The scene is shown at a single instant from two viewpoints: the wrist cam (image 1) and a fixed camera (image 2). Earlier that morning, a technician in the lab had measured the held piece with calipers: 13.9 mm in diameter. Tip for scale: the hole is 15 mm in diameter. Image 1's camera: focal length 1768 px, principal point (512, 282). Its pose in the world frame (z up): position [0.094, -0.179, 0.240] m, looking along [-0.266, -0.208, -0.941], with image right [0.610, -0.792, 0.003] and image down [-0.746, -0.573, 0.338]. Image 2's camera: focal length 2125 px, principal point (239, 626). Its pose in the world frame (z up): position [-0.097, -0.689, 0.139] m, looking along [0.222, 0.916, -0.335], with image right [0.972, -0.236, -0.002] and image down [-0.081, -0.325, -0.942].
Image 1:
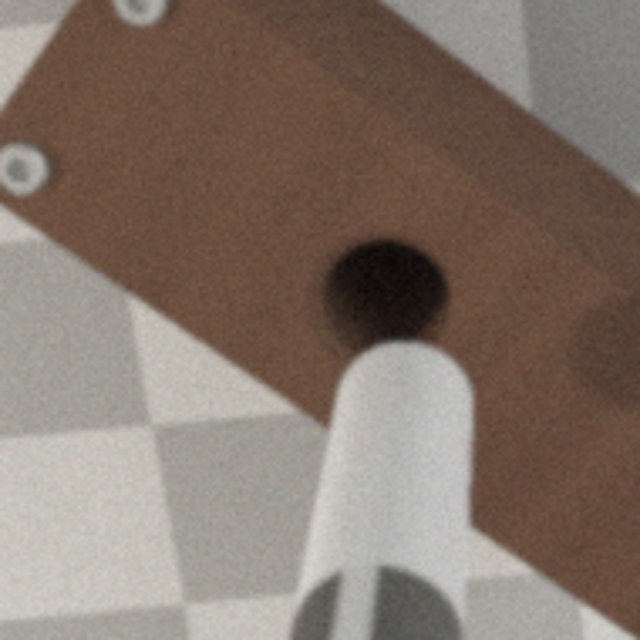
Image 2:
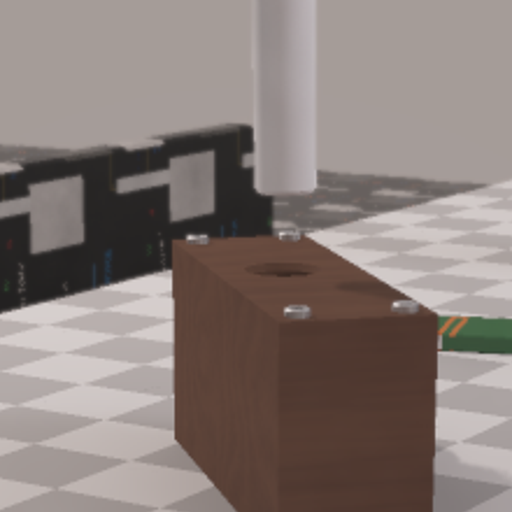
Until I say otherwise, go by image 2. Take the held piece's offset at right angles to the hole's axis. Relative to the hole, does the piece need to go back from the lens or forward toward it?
Back from the lens, 4.8 mm.
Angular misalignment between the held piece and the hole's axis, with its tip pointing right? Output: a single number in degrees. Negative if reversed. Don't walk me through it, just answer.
1
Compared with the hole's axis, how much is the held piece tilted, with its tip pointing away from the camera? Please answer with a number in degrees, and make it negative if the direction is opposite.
1
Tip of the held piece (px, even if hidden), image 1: (405, 400)
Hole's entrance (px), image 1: (385, 305)
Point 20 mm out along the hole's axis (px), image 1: (373, 373)
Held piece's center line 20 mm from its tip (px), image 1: (394, 491)
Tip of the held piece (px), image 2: (285, 191)
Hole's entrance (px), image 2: (283, 269)
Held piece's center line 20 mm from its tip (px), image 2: (284, 101)
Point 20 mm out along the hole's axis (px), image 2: (283, 182)
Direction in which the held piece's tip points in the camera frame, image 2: [0.02, 0.93, 0.36]
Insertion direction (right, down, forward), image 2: [0.00, 0.94, 0.34]
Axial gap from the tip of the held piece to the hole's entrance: 18.6 mm
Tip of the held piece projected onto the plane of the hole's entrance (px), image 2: (285, 273)
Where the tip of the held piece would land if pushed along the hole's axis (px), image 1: (414, 334)
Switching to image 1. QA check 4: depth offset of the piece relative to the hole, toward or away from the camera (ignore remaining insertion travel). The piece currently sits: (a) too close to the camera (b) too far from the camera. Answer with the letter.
b
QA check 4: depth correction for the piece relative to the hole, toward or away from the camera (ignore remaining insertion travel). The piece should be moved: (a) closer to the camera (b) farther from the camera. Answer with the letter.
a
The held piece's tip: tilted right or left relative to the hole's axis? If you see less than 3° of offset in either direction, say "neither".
neither
